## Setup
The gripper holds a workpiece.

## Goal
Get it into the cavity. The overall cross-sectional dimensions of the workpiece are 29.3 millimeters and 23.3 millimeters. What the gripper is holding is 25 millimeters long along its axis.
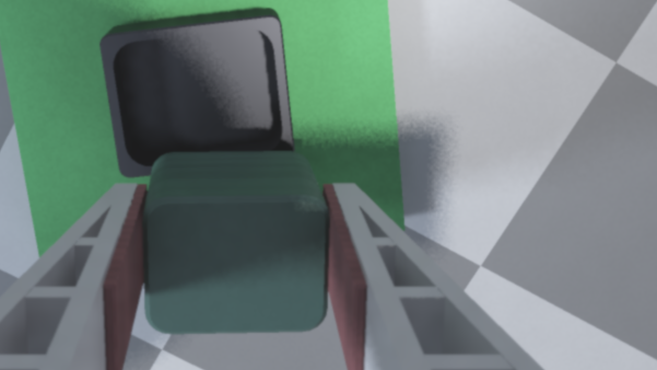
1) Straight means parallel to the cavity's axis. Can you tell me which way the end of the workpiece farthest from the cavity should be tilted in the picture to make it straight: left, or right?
Left
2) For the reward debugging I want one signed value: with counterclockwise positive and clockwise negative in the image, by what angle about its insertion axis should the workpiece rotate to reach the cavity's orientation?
7°
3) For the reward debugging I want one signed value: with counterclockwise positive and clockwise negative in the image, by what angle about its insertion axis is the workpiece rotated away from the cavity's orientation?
-7°
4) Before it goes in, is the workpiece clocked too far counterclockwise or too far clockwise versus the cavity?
clockwise
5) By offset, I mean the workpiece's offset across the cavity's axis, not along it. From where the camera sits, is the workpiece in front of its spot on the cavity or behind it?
behind
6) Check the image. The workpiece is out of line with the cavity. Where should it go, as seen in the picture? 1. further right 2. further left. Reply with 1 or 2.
2
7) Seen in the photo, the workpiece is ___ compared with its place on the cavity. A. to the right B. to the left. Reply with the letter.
A
